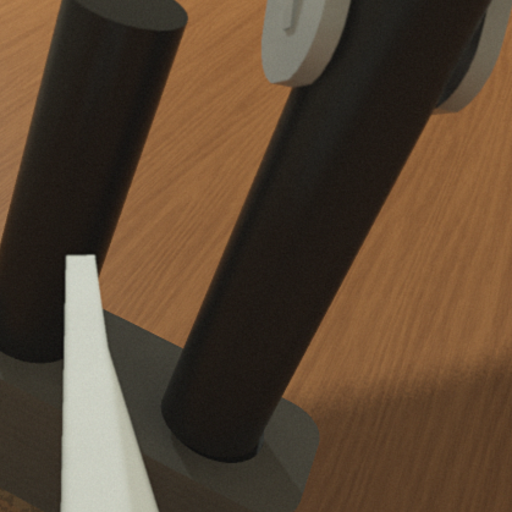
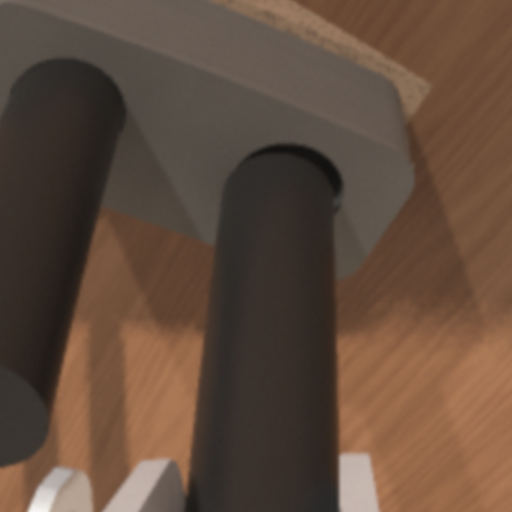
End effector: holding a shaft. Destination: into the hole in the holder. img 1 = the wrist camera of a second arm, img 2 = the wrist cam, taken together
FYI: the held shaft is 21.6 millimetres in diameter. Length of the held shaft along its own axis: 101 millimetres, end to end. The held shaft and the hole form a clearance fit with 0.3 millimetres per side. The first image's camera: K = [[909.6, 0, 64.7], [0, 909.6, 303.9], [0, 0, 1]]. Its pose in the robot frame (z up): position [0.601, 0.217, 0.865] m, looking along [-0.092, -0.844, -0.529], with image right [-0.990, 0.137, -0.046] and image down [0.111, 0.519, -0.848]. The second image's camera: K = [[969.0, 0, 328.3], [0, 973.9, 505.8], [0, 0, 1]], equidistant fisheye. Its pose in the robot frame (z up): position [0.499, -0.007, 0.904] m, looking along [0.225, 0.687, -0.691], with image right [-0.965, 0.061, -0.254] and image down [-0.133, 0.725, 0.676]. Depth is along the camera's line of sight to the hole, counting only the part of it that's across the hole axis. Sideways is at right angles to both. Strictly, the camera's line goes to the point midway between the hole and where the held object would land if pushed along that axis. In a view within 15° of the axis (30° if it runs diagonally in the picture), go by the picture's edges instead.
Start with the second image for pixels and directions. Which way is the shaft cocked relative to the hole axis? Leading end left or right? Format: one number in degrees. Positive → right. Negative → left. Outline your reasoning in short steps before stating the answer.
Leading end at (277, 200)
50 mm back along its center line: (268, 383)
If it were straight, that would be at (273, 387)
The difference has a component of 5.4 px left
At about 6.47 px/mm, that's 5.4 / 6.47 = 0.8 mm
Its back end leans asin(0.8 / 50) = 1° that way, so its leading end points right
Answer: 1

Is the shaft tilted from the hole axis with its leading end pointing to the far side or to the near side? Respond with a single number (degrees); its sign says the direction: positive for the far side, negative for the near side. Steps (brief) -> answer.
If it were straight, the shaft would be seen about 35° from end-on
It's seen about 34° from end-on
Its back end leans 35 - 34 = 1° to the near side, so its leading end points to the far side
Answer: 1

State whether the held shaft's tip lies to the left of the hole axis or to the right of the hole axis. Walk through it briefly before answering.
Leading end at (277, 200), hole at (286, 191)
Gap along the axis ≈ 1.9 mm
Pushed straight in, it lands at (277, 195)
Its miss has a component of 8.8 px left
Scale that way ≈ 5.19 px/mm
Offset = 8.8 / 5.19 = 1.7 mm
Answer: Left

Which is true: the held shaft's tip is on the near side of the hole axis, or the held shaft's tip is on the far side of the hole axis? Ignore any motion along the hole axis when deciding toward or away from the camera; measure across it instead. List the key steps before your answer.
The second image: leading end at (277, 200), hole at (286, 191)
The first image: leading end at (210, 417), hole at (214, 421)
Let g be the gap along the axis, d the offset away from the second image's camera, and s the offset to the right in the second image
s ≈ -1.7 mm
In the second image it looks 1.8 mm out along the axis: 0.57 g + 0.82 d + 0.01 s = 1.8
In the first image it looks 0.4 mm out along the axis: 0.75 g - 0.59 d + 0.29 s = 0.4
Solving: g = 1.9 mm, d = 0.9 mm
Answer: Far side

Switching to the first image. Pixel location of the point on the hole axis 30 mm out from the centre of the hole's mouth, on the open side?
(268, 316)

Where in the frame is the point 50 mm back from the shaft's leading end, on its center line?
(302, 222)

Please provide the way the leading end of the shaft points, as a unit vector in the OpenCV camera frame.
[-0.23, 0.76, 0.61]

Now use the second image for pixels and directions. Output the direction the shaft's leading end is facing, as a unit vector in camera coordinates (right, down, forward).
[-0.01, -0.79, 0.62]

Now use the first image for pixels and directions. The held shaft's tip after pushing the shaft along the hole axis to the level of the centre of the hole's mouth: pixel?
(207, 423)
